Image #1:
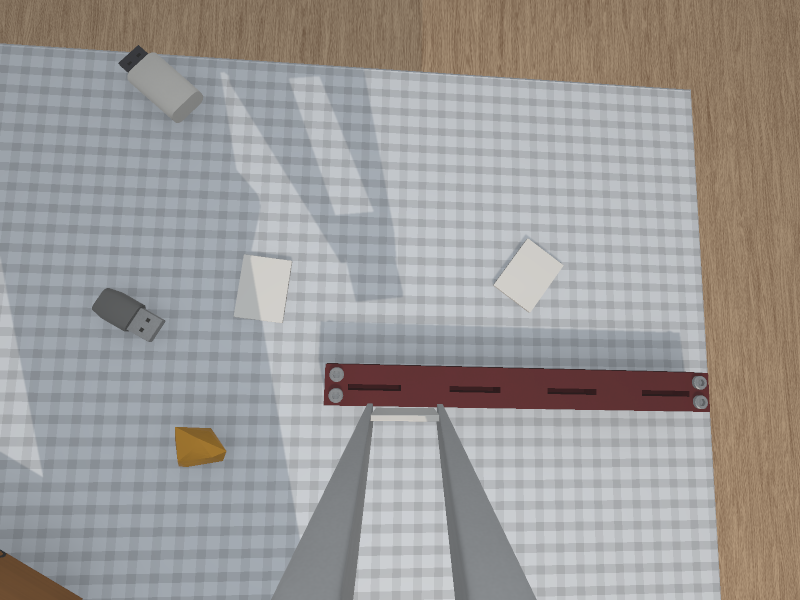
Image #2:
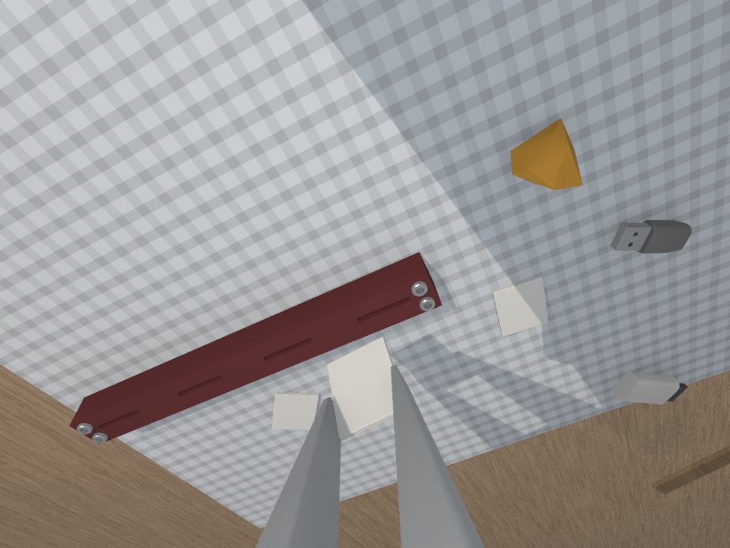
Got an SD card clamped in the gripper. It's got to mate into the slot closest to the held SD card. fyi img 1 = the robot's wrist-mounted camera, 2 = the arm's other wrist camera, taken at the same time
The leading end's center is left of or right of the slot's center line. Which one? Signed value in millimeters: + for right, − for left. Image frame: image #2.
-13.8

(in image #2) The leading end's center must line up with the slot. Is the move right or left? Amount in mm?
13.8 mm right

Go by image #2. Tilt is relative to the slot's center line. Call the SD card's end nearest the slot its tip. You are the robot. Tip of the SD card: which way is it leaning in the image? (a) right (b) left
b

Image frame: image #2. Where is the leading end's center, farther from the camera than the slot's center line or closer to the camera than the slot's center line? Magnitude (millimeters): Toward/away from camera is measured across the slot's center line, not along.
3.1 mm closer

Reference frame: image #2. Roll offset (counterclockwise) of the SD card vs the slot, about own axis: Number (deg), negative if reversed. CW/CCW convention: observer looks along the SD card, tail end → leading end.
1
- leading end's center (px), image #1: [404, 410]
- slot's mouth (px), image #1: [374, 387]
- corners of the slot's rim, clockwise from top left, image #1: [348, 383], [400, 385], [400, 391], [347, 390]
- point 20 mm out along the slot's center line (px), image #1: [375, 391]
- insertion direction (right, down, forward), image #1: [-0.08, 0.11, 0.99]
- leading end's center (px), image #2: [355, 351]
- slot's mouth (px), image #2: [384, 309]
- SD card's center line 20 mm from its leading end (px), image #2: [366, 394]
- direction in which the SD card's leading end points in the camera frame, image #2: [-0.20, -0.58, 0.79]
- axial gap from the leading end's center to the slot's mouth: 24.6 mm
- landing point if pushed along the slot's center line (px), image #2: [351, 309]
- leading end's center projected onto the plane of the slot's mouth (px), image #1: [400, 403]

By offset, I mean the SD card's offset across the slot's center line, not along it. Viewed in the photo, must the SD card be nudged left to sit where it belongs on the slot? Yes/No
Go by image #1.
Yes
